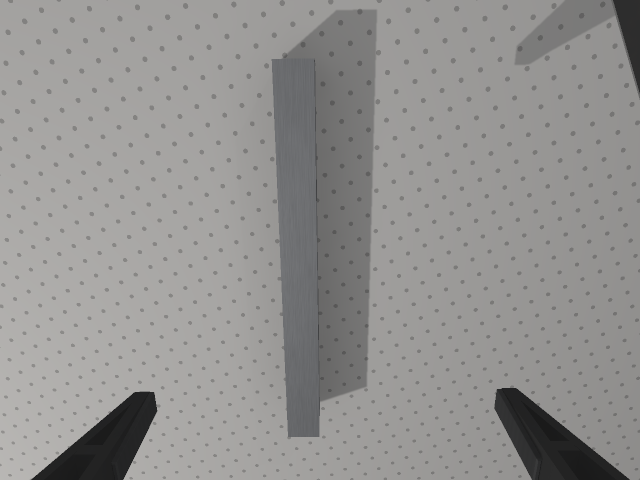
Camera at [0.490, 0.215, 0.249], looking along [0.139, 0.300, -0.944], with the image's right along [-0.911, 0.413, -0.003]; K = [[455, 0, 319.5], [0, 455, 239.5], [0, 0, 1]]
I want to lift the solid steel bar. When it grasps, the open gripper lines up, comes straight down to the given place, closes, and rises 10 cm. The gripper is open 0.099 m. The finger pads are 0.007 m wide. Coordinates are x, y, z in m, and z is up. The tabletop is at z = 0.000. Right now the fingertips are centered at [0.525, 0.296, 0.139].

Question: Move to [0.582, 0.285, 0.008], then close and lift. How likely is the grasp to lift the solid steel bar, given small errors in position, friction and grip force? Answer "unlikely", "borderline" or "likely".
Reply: unlikely

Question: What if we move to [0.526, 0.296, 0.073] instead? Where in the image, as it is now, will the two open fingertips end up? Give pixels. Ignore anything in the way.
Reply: [207, 299] and [437, 296]

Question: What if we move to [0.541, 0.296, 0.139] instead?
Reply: [109, 419] and [442, 416]

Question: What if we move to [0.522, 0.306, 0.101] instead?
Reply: [211, 349] and [473, 347]

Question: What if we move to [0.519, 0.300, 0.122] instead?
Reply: [198, 368] and [498, 365]
